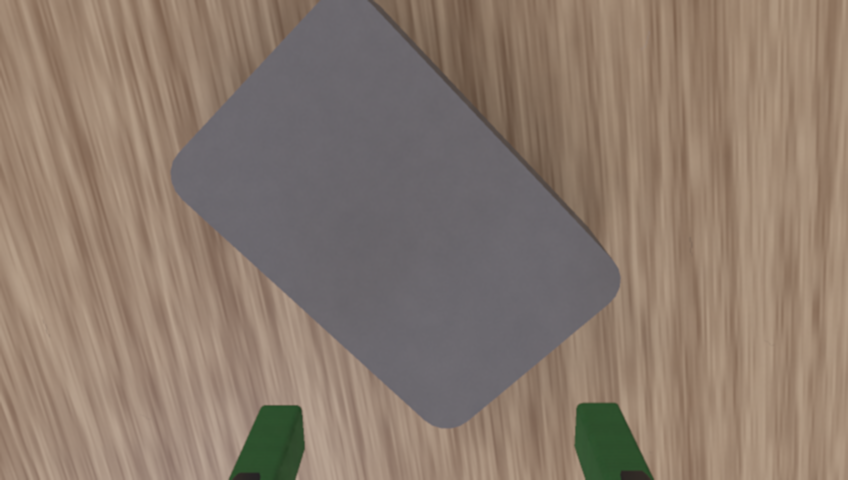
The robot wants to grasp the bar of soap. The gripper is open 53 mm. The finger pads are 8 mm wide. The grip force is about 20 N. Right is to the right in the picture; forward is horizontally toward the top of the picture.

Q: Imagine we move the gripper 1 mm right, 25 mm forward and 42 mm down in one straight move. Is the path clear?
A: No

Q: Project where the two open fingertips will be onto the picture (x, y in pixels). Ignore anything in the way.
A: (331, 243) and (550, 241)

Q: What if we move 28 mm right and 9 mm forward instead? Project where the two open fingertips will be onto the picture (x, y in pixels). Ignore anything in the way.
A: (447, 389) and (725, 387)

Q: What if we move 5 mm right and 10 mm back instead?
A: (329, 471) and (594, 469)

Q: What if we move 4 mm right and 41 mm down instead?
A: (347, 337) and (558, 335)

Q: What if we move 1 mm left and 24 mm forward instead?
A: (291, 313) and (577, 311)

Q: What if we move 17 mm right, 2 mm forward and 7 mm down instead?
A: (393, 398) and (653, 396)

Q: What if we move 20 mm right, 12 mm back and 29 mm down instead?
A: (412, 405) and (634, 404)

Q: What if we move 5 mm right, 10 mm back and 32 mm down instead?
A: (350, 390) and (568, 389)

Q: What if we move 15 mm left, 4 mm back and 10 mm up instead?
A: (217, 477) and (503, 475)
